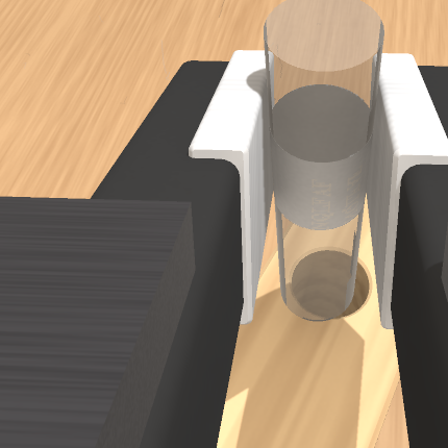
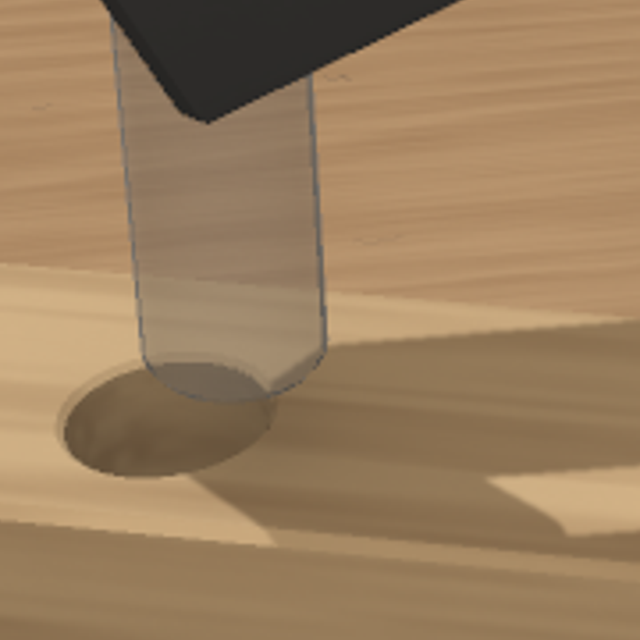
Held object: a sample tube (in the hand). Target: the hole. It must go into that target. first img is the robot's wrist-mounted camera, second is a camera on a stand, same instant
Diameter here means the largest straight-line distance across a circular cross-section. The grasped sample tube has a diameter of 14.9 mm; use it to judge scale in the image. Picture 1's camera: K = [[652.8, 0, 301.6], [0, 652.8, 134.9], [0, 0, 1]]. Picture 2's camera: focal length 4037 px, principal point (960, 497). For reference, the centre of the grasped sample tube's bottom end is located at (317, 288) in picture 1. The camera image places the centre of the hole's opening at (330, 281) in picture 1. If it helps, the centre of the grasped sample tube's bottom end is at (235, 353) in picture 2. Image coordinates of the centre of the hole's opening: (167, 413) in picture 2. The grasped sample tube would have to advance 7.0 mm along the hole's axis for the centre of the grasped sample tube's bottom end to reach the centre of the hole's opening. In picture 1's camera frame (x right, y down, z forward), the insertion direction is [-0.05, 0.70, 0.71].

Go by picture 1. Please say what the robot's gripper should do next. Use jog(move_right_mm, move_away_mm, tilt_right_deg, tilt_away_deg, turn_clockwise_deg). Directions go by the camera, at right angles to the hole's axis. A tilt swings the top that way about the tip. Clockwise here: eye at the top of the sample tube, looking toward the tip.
jog(2.6, 6.7, 3, 5, 0)
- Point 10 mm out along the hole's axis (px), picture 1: (334, 255)
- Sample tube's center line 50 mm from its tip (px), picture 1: (321, 126)
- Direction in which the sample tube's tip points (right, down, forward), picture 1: [0.01, 0.65, 0.76]
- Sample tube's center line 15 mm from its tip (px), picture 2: (223, 199)
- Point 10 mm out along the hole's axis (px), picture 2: (148, 311)
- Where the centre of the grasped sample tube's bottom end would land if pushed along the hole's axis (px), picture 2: (247, 424)
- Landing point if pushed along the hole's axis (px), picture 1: (314, 306)
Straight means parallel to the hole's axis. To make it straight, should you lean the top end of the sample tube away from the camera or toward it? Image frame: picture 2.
away
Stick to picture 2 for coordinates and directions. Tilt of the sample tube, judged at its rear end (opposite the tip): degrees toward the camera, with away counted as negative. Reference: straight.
3°
